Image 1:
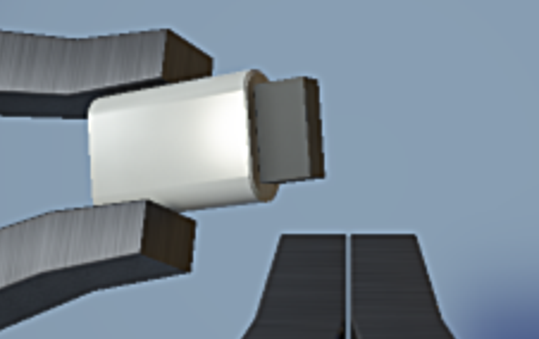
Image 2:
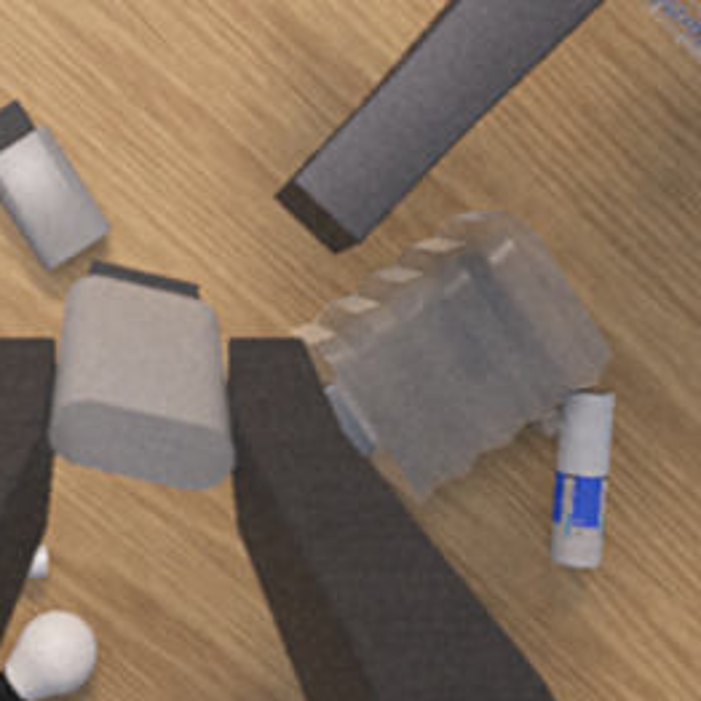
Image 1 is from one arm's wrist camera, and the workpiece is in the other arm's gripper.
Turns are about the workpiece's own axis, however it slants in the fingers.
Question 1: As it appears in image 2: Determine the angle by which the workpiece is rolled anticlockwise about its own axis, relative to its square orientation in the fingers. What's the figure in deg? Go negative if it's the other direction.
-15
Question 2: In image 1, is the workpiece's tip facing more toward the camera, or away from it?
Toward
